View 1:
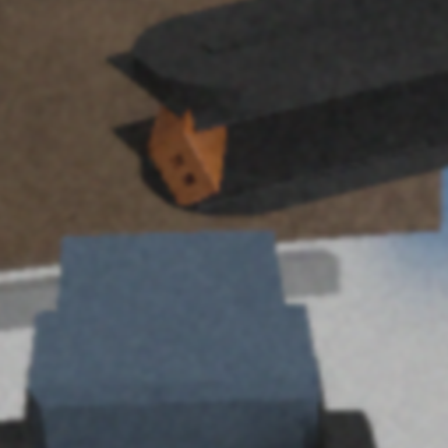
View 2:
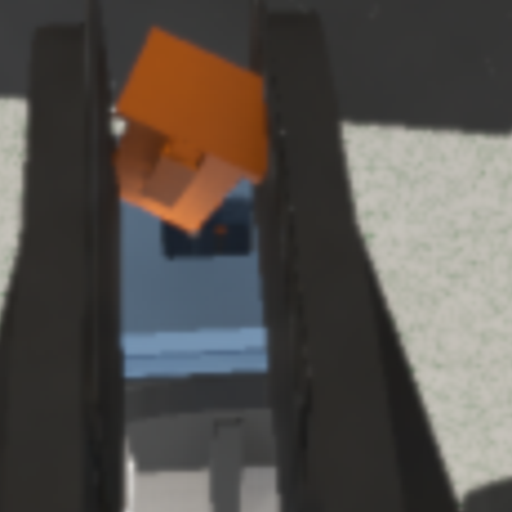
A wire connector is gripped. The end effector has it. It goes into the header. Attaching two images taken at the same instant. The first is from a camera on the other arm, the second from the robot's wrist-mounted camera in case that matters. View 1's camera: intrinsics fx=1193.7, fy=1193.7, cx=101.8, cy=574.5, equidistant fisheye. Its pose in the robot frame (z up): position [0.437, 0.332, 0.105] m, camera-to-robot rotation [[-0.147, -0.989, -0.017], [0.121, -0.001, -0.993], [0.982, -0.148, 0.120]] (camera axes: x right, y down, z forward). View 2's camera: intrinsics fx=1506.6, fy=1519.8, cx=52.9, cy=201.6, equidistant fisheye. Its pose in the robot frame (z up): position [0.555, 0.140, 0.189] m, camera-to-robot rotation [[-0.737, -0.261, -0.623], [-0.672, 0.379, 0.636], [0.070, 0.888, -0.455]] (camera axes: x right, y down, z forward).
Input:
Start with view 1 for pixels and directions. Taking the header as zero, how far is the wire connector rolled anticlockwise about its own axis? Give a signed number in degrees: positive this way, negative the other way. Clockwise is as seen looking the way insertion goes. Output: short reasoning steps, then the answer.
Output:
Across its tip, its midline runs from [163, 179] to [203, 161]
Matched to the header, that would run from [160, 169] to [205, 170]
So it's rolled about 27° clockwise
Final answer: -27
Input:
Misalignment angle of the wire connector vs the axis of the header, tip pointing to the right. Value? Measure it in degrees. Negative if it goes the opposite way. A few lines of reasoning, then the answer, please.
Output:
Tip at [183, 170]
10 mm back along its center line: [189, 137]
If it were straight, that would be at [180, 128]
The difference has a component of 8.7 px to the right
At about 8.54 px/mm, that's 8.7 / 8.54 = 1.0 mm
Its back end leans asin(1.0 / 10) = 6° that way, so its tip points to the left
Final answer: -6
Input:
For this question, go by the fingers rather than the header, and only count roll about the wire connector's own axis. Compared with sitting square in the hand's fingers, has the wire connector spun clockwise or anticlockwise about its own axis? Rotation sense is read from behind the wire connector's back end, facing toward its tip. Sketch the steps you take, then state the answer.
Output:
Across its tip, its midline runs from [163, 179] to [203, 161]
Square in the fingers, that would run from [160, 169] to [205, 170]
So it's rolled about 27° clockwise
Final answer: Clockwise
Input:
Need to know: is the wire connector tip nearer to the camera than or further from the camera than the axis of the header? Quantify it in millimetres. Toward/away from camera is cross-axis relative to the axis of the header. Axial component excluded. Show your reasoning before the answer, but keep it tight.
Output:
View 1: tip at [183, 170], header at [171, 328]
View 2: tip at [160, 181], header at [207, 227]
Let g be the gap along the axis, d the offset away from view 1's camera, and s the offset to the right in view 1
s ≈ 2.0 mm
In view 1 it looks 17.7 mm out along the axis: 0.61 g - 0.79 d + 0.01 s = 17.7
In view 2 it looks -3.6 mm across the axis (right is positive): 1.0 d + 0.04 s = -3.6
Solving: g = 24.2 mm, d = -3.7 mm
Final answer: 3.7 mm nearer
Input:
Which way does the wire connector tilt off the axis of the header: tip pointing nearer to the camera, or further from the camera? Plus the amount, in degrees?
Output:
7° nearer
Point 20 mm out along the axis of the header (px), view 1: [167, 218]
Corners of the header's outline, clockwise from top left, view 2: [159, 200], [251, 195], [255, 254], [162, 259]
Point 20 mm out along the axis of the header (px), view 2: [206, 168]
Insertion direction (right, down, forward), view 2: [0.10, 0.25, 0.96]
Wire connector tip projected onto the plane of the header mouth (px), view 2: [168, 250]
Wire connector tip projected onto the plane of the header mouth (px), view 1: [191, 297]
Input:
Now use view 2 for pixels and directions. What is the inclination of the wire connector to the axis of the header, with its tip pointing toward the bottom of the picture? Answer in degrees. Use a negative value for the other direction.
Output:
-6
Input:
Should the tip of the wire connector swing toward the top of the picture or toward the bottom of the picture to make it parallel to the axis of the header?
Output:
Down
